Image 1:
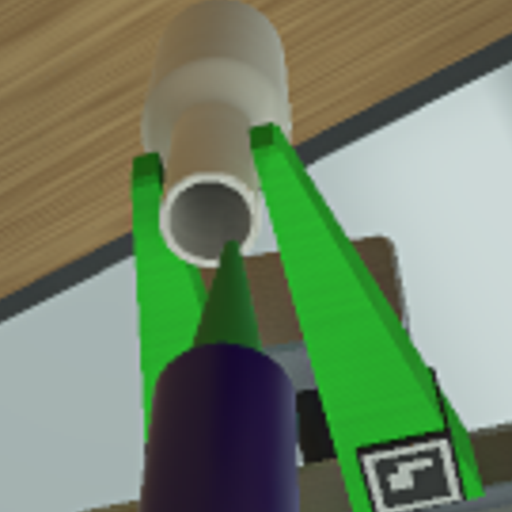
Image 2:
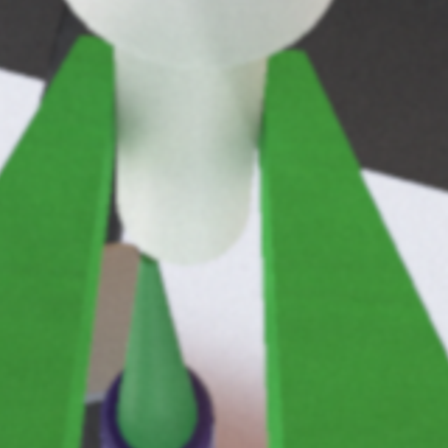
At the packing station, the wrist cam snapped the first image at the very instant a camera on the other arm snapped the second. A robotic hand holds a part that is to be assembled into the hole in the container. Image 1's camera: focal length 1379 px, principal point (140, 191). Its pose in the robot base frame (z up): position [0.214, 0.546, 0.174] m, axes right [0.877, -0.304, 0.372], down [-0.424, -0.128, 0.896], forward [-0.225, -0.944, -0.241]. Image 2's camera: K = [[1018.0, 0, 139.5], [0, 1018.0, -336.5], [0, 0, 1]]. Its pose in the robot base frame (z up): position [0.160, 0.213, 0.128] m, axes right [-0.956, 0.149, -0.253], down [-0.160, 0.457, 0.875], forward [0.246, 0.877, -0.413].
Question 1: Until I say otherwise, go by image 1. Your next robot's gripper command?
Tilt the part's back end 7 degrees nearer to the camera, pivoting on its tip. Move the part 3.3 mm to the left and 3.5 mm further from the camera. Then push it straight in.
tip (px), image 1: (232, 246)
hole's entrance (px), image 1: (209, 220)
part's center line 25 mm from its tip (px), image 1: (226, 351)
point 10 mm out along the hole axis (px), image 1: (208, 246)
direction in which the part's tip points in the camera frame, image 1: [0.08, -0.47, 0.88]
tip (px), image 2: (148, 256)
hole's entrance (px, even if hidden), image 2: (184, 199)
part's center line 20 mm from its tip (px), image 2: (154, 351)
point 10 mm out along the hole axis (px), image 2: (182, 244)
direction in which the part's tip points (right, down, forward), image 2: [-0.04, -0.90, -0.43]
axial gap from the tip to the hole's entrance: 17.9 mm
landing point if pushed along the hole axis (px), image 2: (149, 177)
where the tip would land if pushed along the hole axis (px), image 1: (233, 200)
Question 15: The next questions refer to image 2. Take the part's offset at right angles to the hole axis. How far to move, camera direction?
2.5 mm toward the camera.
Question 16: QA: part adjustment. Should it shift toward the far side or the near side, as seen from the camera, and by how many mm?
Near side, 2.5 mm
